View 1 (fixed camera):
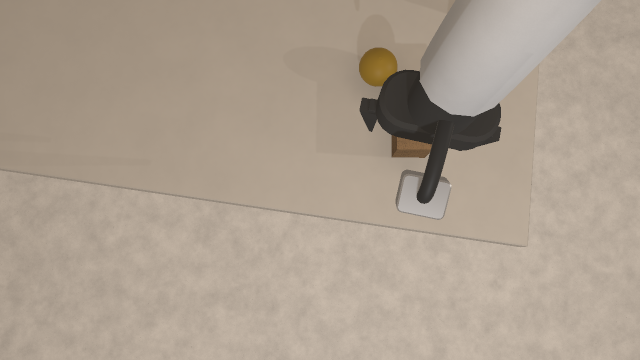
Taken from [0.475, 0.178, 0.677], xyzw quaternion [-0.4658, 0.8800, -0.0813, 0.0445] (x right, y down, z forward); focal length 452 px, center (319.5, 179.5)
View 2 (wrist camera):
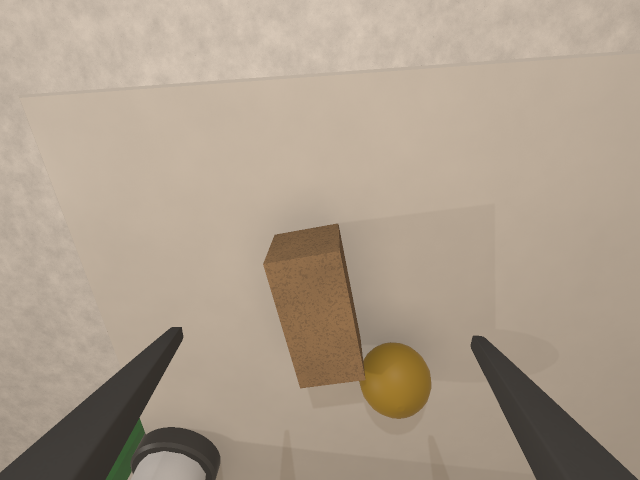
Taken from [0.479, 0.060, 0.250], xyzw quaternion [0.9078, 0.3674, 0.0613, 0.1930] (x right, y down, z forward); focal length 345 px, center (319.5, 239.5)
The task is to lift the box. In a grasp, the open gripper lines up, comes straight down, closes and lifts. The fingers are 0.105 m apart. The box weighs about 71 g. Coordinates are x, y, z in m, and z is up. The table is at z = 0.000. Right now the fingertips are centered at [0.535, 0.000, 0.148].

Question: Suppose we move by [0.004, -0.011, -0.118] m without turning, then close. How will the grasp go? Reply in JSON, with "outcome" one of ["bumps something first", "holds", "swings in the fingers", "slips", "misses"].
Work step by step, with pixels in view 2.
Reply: Open fingertips: [246, 235] and [398, 238]
Their height above the table: 0.030 m
Way in: clear.
The fingers overlap it by 0.021 m from their tips.
They meet a corner or a slope.
That's too steep for friction to hold.
Answer: {"outcome": "slips"}
